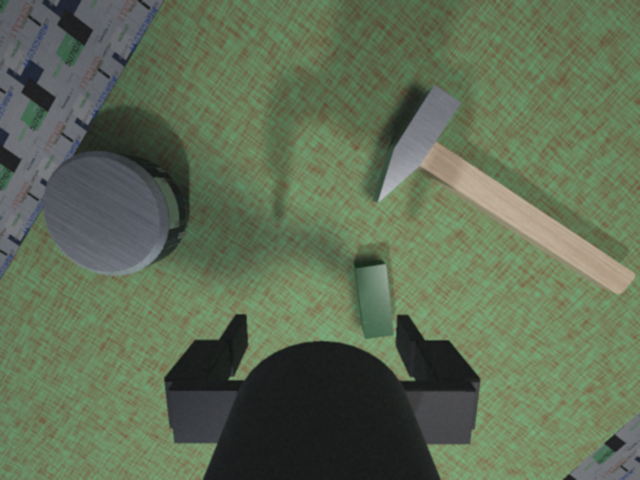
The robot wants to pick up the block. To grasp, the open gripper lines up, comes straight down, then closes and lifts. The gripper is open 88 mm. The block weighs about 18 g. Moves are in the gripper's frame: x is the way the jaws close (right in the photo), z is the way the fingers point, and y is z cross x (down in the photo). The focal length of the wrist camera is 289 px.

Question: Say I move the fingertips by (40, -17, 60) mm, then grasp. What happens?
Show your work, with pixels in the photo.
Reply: Open fingertips: (316, 273) and (428, 273)
Their height above the table: 8 mm
Way in: clear.
The fingers overlap it by 7 mm from their tips.
Width at the pads: 24 mm
Once gripped, the pads press on it head-on.
Weight: about 18 g
Center of mass: (373, 298), 23 mm horizontally from the middle of where it's gripped
The pads can hold that.
Answer: It's held firmly, and lifts cleanly.
